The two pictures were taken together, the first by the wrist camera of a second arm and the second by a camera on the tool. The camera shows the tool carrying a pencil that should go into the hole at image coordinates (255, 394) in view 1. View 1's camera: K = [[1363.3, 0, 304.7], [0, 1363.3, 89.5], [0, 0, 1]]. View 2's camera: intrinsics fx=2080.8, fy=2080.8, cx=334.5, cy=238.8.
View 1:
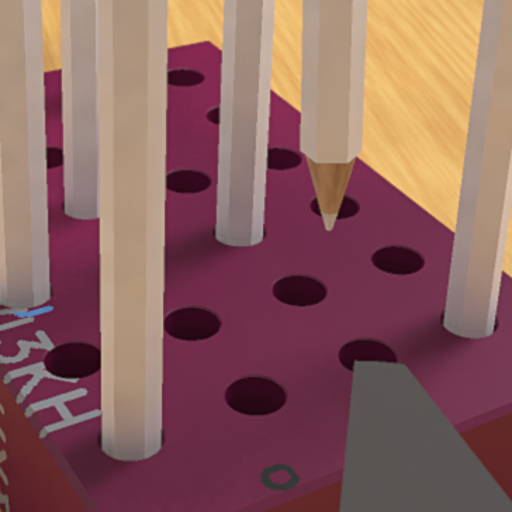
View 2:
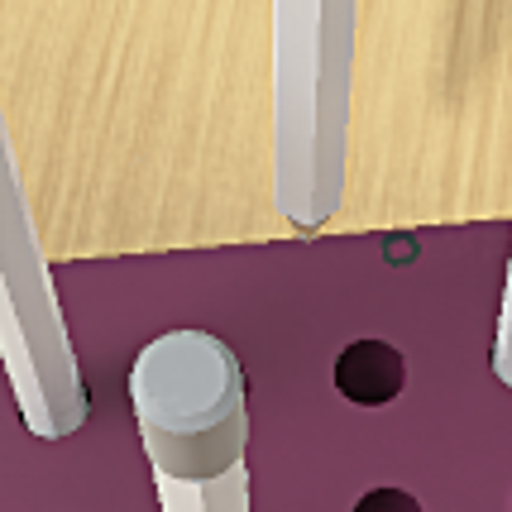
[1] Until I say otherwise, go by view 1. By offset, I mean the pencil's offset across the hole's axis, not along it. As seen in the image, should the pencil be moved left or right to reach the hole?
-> Left

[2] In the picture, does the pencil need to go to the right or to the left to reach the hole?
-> It needs to go to the left.
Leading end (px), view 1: (329, 228)
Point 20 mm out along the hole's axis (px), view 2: (372, 306)
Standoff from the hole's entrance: 29.6 mm
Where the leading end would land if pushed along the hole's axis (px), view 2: (309, 339)

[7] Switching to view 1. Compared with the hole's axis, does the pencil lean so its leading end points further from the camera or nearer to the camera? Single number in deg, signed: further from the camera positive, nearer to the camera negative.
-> -1.3
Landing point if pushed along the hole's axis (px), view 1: (315, 399)
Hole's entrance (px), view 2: (370, 371)
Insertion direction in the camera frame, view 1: [-0.06, 0.90, 0.44]

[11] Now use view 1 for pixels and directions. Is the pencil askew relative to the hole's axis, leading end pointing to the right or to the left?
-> Right

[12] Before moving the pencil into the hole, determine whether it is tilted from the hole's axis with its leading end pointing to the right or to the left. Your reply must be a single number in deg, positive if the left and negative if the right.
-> -2.5
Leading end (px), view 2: (306, 237)
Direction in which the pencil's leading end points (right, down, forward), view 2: [-0.03, 0.40, 0.91]
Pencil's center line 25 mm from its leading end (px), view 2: (309, 140)
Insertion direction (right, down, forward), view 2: [0.00, 0.44, 0.90]
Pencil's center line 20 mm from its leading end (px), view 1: (332, 97)
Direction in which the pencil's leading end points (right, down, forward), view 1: [-0.02, 0.91, 0.42]

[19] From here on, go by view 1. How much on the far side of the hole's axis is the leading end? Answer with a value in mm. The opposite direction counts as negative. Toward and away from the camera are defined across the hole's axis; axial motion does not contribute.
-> -0.3
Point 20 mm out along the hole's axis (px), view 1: (261, 281)

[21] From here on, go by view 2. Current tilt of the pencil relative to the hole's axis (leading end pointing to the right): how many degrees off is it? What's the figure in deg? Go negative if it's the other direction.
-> -1.6

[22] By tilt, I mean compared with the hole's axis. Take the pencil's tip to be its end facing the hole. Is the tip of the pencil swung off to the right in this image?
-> No.
